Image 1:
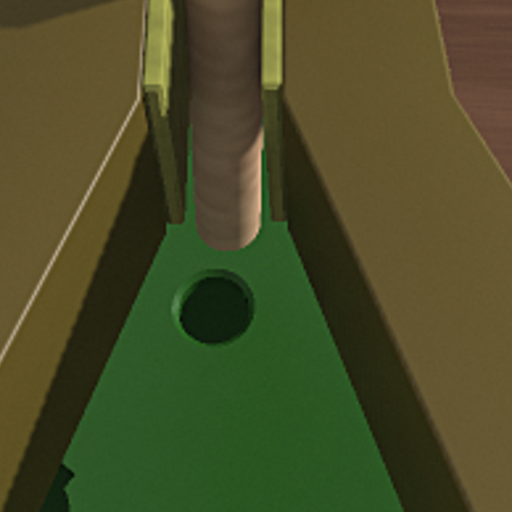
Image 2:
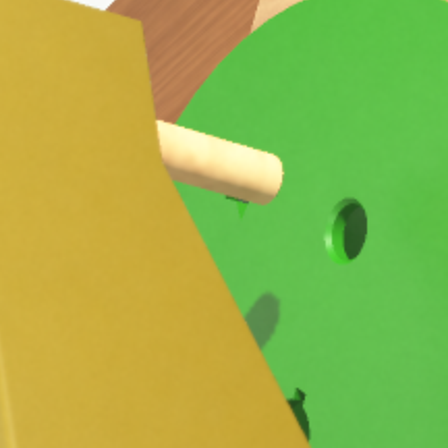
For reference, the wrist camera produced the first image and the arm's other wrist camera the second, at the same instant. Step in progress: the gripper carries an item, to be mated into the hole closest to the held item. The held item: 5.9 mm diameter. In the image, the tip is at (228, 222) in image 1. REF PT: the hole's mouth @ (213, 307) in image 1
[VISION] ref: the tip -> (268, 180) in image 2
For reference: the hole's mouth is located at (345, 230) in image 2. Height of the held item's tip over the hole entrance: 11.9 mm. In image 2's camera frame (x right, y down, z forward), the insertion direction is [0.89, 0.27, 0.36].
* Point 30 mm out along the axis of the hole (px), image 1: (190, 157)
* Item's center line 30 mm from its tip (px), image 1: (225, 46)
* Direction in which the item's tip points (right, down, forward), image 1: [-0.05, 0.63, 0.77]
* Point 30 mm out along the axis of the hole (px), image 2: (124, 177)
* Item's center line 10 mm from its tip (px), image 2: (197, 159)
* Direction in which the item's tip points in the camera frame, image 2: [0.87, 0.30, 0.39]
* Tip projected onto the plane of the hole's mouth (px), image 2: (351, 201)
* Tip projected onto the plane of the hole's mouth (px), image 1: (234, 277)
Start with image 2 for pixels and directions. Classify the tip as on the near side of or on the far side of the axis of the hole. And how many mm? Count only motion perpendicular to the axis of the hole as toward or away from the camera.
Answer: Far side, 0.1 mm
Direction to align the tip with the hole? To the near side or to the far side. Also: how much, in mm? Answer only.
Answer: Near side, 0.1 mm
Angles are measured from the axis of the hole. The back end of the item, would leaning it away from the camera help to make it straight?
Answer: Yes
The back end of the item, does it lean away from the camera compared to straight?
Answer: No
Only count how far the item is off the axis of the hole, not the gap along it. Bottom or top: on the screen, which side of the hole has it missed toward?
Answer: top
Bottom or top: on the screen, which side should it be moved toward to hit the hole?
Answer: bottom
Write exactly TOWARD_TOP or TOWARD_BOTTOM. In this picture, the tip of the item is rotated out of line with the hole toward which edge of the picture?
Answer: TOWARD_BOTTOM
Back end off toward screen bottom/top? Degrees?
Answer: Toward screen top, 2°
